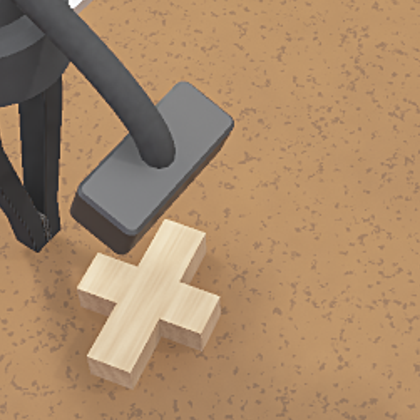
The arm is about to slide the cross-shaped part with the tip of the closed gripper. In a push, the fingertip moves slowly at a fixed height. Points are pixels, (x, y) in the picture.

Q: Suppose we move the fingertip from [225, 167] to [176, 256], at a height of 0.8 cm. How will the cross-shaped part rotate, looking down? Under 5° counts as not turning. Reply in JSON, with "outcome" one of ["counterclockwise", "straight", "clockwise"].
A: {"outcome": "straight"}
